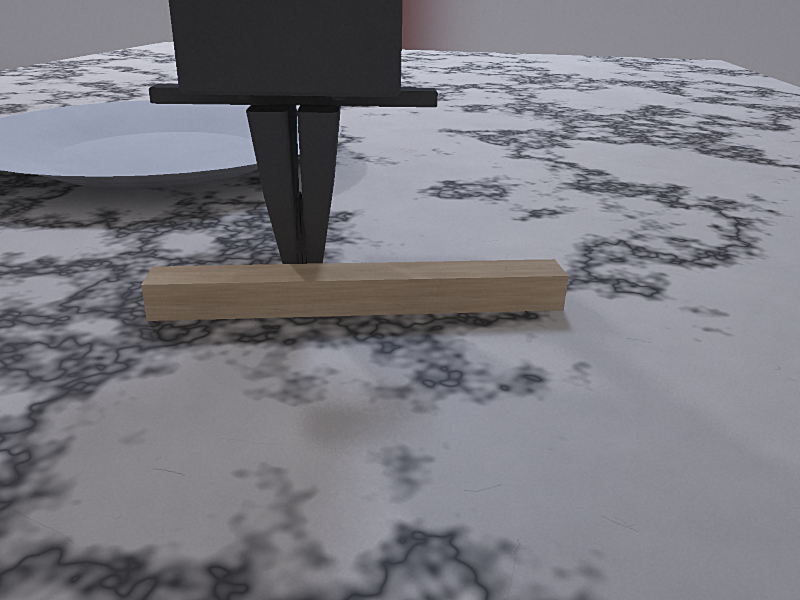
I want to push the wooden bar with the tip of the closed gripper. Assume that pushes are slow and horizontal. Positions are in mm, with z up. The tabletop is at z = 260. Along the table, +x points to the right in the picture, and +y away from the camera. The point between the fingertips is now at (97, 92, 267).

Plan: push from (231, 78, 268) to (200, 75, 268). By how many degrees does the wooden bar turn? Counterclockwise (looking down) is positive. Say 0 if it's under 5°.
0
